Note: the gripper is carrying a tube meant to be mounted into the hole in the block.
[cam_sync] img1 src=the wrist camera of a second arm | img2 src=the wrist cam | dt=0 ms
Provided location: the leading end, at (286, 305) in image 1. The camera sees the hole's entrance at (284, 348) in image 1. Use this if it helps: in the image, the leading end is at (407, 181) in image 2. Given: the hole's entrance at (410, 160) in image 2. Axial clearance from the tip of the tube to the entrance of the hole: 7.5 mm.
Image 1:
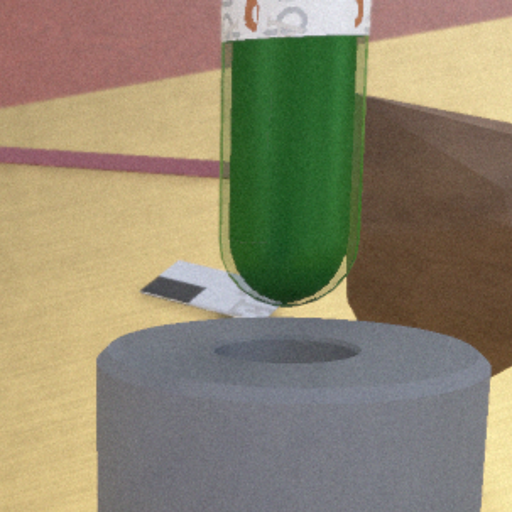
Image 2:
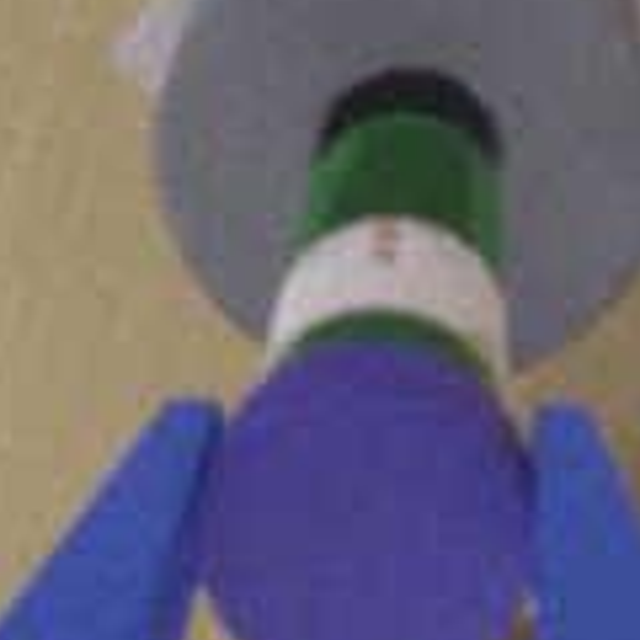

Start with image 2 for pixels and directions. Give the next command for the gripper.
It's lined up and straight, so guide it straight in.
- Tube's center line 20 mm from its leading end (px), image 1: (289, 186)
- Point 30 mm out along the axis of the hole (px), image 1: (290, 171)
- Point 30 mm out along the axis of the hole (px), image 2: (400, 250)
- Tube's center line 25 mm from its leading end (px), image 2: (399, 258)
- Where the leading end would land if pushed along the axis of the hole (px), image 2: (410, 160)
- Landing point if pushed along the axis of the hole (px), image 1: (284, 348)
